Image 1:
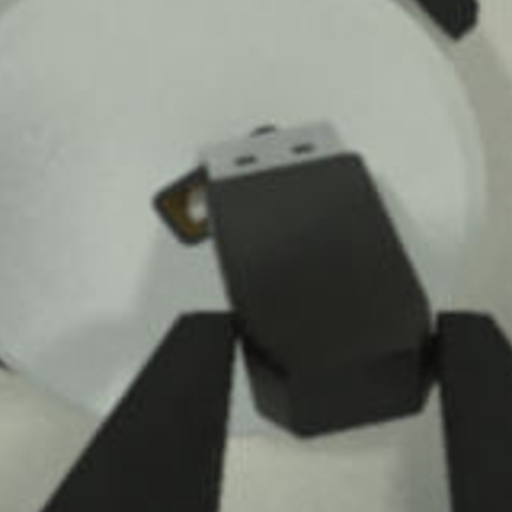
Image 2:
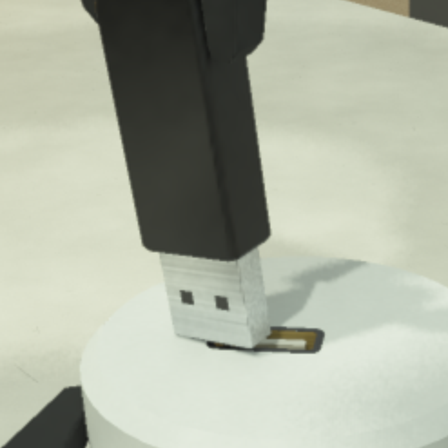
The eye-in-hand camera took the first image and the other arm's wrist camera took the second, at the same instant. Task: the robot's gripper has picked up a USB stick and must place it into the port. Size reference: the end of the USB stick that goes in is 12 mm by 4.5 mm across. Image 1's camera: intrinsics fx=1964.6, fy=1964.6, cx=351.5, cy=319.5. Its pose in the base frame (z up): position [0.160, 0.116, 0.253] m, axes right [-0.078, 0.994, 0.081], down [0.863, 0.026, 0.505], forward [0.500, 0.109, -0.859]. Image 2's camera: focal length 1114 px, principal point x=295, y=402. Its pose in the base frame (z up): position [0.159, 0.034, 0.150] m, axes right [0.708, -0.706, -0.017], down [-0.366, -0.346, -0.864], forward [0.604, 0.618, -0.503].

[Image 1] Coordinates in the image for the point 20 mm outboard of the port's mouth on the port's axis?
x=234, y=290

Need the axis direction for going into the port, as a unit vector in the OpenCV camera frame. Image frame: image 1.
[-0.08, -0.50, 0.86]

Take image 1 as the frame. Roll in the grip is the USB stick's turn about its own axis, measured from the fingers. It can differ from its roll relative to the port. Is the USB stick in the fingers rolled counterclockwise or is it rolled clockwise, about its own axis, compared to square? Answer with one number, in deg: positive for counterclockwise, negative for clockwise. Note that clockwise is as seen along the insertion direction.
9

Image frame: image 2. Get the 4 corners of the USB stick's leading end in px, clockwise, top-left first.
x=173, y=335, x=195, y=320, x=272, y=334, x=251, y=350

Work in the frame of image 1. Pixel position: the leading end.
x=269, y=153

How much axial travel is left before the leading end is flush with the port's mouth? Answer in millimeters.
0.8 mm

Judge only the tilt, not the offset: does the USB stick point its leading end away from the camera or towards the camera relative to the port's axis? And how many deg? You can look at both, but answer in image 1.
away, 2°

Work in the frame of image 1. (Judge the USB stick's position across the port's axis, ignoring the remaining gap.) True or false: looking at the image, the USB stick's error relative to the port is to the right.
True

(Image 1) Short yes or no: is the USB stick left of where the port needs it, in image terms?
No

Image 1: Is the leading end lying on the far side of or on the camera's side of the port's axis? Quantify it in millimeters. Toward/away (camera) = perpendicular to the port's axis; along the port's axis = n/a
camera's side, 3.5 mm

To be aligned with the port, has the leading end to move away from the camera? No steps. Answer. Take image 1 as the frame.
yes

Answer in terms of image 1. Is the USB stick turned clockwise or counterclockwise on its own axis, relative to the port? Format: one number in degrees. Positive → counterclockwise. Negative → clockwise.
-25

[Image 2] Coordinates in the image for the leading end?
x=222, y=334

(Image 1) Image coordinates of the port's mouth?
x=228, y=186

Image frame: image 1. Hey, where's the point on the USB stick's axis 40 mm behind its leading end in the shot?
x=341, y=355

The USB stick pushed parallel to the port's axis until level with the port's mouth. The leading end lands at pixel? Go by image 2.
x=222, y=340

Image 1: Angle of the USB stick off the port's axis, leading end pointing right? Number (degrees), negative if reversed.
-6

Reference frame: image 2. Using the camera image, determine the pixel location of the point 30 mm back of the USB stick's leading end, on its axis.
x=181, y=92

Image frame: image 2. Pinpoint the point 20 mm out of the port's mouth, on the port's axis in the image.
x=260, y=184

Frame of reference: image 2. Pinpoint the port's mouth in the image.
x=265, y=338

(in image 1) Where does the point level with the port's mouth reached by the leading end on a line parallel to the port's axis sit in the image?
x=269, y=149

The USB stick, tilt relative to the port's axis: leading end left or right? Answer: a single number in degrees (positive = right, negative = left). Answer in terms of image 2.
6

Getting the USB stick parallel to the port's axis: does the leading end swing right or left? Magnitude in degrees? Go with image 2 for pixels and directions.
left, 6°
